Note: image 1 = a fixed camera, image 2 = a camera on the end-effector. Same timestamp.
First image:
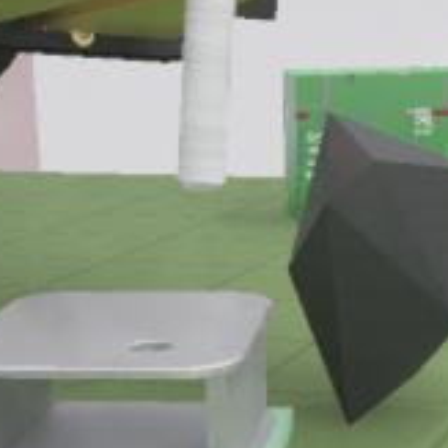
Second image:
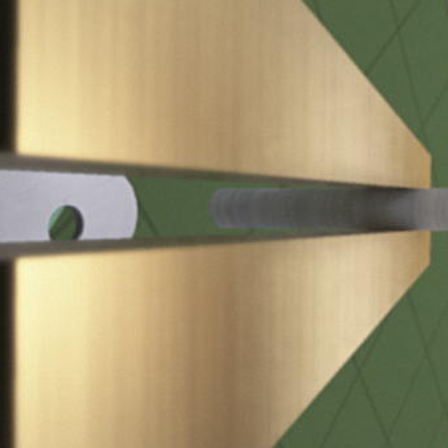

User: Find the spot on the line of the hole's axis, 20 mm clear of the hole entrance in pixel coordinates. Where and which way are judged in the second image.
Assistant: (165, 239)
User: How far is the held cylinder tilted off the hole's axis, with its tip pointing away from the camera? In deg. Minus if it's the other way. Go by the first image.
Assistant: -2.1
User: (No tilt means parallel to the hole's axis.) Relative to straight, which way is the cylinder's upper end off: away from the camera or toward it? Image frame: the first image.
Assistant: Its upper end is off away from the camera.
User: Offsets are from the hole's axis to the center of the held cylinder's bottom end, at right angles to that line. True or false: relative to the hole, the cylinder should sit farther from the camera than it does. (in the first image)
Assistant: True
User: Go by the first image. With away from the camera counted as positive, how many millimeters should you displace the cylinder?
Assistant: 4.4 mm
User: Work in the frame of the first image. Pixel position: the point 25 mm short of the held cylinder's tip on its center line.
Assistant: (210, 5)
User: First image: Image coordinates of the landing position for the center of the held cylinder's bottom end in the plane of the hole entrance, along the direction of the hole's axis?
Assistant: (206, 350)
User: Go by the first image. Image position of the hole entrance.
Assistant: (150, 346)
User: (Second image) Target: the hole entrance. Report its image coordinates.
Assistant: (66, 226)
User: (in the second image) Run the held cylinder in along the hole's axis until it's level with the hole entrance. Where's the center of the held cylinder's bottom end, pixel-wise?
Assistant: (103, 194)
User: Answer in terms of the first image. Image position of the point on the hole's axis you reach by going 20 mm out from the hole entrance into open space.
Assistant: (144, 211)
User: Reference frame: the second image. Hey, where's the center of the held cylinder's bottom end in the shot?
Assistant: (216, 207)
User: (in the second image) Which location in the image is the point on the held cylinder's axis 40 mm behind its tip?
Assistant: (430, 209)
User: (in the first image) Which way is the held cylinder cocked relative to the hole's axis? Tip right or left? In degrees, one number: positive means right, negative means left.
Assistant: -5.0
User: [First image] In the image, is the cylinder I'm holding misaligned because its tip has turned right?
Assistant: No
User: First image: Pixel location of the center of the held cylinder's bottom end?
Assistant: (200, 188)
